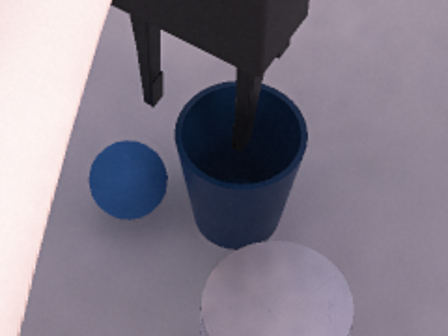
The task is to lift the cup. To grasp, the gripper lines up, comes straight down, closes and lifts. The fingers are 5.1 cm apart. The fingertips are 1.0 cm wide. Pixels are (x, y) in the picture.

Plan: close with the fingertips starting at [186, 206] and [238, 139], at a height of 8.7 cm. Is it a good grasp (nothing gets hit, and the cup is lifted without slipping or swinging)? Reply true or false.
false
